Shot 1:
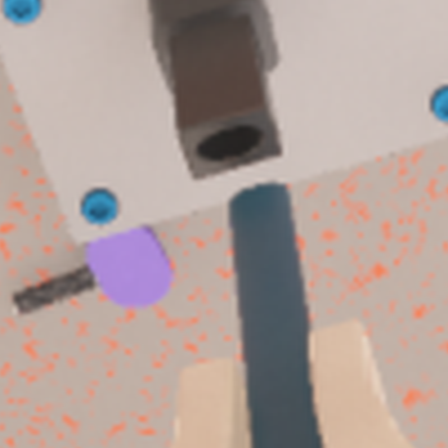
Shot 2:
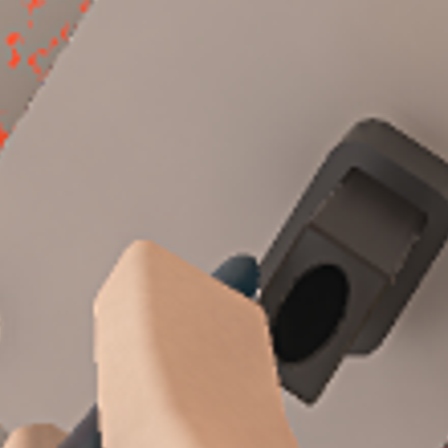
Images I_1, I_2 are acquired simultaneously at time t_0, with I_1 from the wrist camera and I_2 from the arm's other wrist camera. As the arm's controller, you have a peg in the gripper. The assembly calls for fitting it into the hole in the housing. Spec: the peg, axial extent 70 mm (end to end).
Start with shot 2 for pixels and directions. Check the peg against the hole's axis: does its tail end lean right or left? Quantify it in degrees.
Hard to tell from this view: probably between 12 degrees left and 21 degrees right. A closer look or another angle would help.

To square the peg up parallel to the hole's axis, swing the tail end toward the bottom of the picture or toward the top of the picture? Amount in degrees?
Can't tell exactly from this view: probably between 6 degrees up and 28 degrees down. A closer look or another angle would help.

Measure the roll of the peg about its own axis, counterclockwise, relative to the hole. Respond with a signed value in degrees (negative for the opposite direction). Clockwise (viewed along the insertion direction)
0

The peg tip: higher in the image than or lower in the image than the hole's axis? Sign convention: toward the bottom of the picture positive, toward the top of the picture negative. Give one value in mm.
-2

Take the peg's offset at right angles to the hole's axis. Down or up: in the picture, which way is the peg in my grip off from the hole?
up
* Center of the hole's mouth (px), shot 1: (230, 144)
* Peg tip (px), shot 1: (258, 196)
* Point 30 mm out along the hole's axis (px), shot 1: (252, 289)
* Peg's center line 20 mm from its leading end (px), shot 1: (270, 294)
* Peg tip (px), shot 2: (225, 299)
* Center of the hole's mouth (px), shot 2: (309, 314)
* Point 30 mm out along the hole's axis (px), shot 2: (237, 418)
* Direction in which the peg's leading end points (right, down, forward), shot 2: [0.23, 0.08, 0.97]
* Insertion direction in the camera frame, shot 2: [0.25, 0.07, 0.97]
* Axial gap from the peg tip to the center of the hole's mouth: 4 mm
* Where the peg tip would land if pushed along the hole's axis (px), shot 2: (234, 288)
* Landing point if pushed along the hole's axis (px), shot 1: (255, 178)

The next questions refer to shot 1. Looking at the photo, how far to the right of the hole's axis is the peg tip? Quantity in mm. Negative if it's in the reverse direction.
2

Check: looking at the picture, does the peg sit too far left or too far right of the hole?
Too far right
